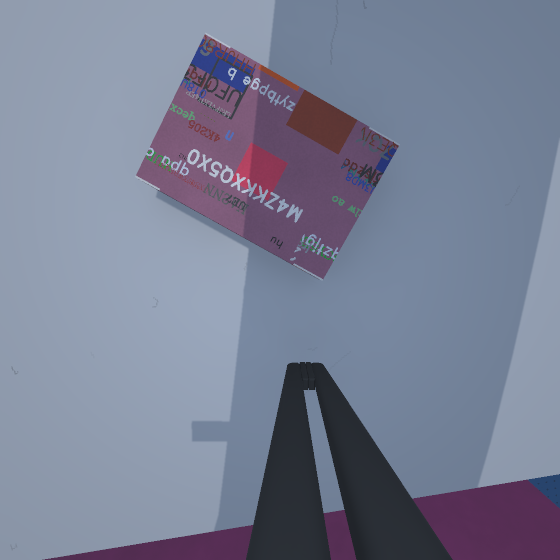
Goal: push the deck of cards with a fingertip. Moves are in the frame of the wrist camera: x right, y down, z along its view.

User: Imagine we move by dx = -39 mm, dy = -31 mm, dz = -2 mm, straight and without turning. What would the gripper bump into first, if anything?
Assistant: Nothing

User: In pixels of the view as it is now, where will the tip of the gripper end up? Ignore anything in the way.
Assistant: [219, 299]

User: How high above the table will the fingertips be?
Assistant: 11 mm

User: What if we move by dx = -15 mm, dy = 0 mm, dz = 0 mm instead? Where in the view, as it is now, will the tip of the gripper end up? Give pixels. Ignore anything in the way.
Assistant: [271, 366]

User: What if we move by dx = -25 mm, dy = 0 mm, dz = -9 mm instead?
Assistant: [247, 374]

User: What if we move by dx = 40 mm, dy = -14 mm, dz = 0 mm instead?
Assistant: [392, 336]
